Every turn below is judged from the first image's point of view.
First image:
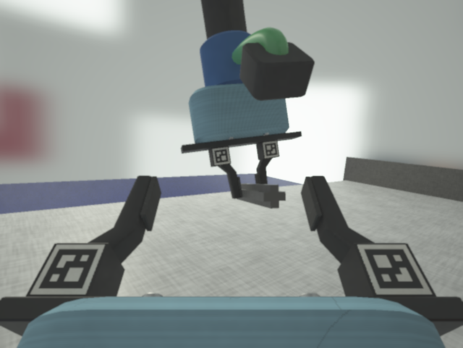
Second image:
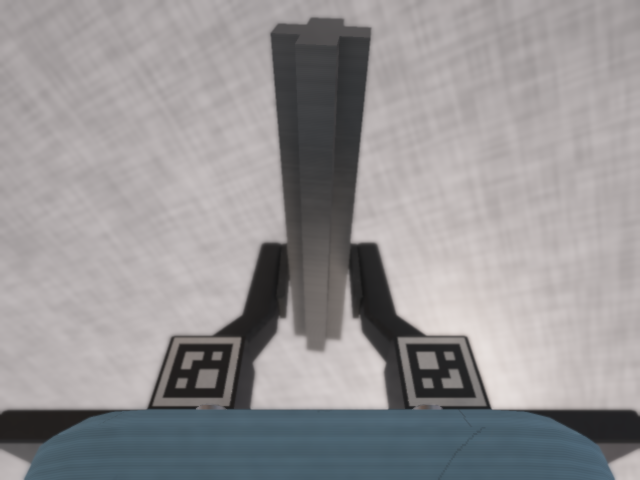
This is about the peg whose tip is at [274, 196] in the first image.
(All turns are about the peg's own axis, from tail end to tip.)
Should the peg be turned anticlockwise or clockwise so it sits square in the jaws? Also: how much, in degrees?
7.2° anticlockwise
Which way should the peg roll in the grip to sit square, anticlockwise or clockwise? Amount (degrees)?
7.2° anticlockwise
